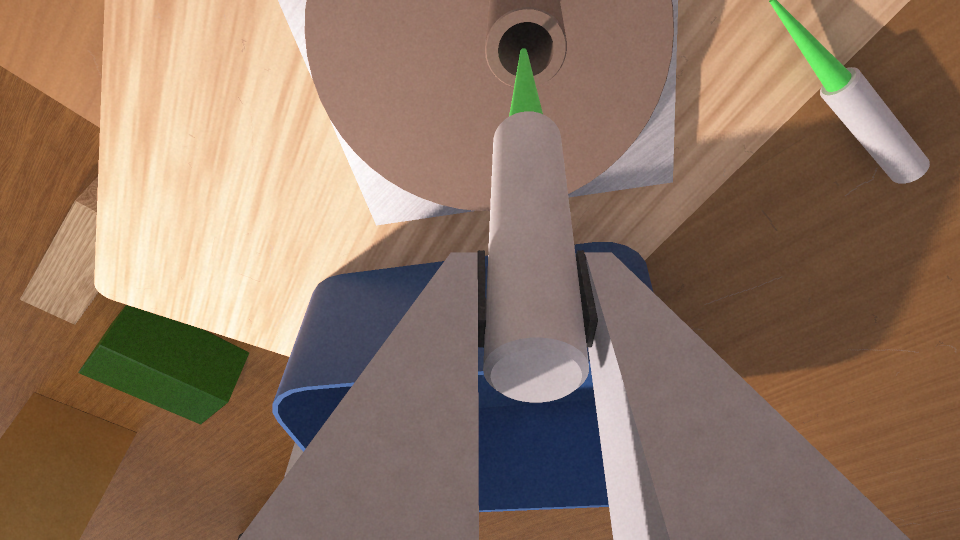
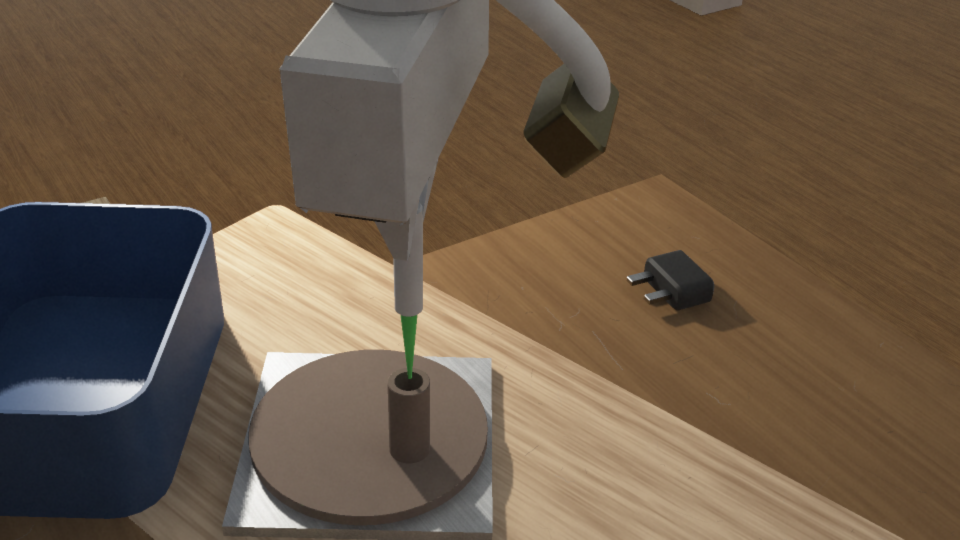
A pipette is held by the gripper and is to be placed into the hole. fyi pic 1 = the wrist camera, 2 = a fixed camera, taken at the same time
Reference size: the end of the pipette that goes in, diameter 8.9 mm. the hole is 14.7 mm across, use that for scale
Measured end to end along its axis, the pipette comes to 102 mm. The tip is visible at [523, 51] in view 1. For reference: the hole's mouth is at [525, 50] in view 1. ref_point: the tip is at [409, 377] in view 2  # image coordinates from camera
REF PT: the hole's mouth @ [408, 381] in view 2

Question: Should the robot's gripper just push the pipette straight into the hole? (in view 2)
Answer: Yes. It's lined up and straight, so push it straight in.
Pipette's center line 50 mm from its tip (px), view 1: [527, 156]
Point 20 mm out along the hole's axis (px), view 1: [527, 84]
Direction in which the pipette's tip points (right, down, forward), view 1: [0.05, -0.70, 0.71]
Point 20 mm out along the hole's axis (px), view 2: [408, 350]
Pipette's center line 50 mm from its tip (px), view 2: [408, 298]
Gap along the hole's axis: 1.7 mm
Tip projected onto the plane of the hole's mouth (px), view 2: [409, 380]
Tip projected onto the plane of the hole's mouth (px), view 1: [523, 48]
